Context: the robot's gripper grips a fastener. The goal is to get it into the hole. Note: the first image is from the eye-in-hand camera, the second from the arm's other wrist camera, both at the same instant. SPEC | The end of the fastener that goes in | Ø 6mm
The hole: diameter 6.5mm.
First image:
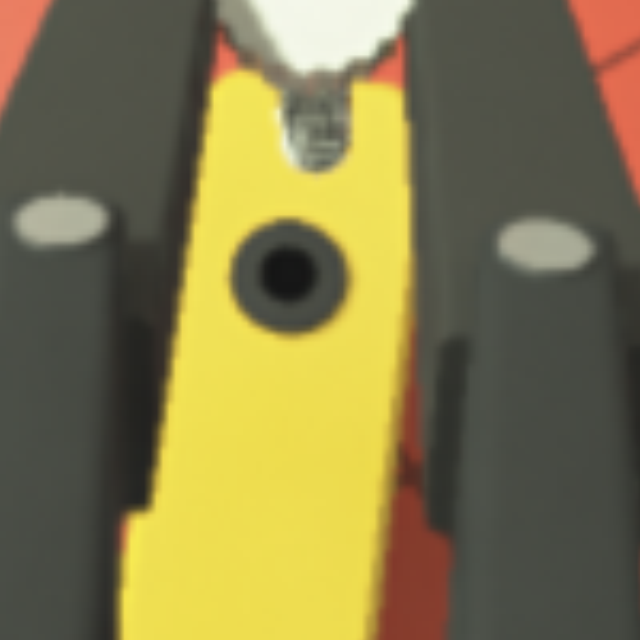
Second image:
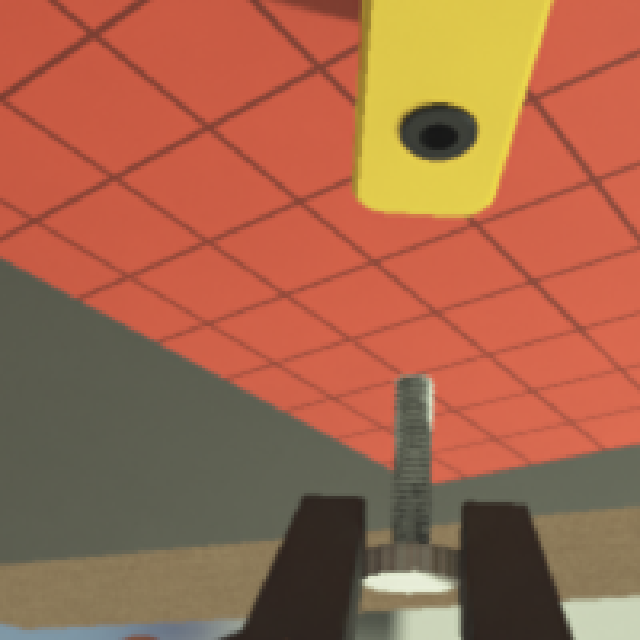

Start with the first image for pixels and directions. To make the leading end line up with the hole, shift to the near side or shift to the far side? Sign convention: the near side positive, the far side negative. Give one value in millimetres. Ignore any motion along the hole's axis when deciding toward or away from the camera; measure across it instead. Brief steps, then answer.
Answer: The first image: leading end at (316, 143), hole at (288, 273)
The second image: leading end at (413, 381), hole at (438, 137)
Let g be the gap along the axis, d the offset away from the first image's camera, and s the offset to the right in the first image
s ≈ 2.7 mm
In the first image it looks 11.0 mm out along the axis: 0.28 g + 0.96 d - 0.02 s = 11.0
In the second image it looks 33.7 mm out along the axis: 0.78 g + 0.62 d + 0.02 s = 33.7
Solving: g = 44.2 mm, d = -1.4 mm
So: -1.4
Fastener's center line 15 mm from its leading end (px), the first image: (314, 72)
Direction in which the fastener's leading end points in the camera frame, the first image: [0.07, 0.41, 0.91]
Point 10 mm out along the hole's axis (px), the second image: (437, 190)
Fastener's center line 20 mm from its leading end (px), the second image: (412, 508)
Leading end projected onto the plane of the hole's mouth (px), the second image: (421, 132)
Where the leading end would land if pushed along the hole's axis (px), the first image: (313, 285)
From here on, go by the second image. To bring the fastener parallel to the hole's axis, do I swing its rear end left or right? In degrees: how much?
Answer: 1° left
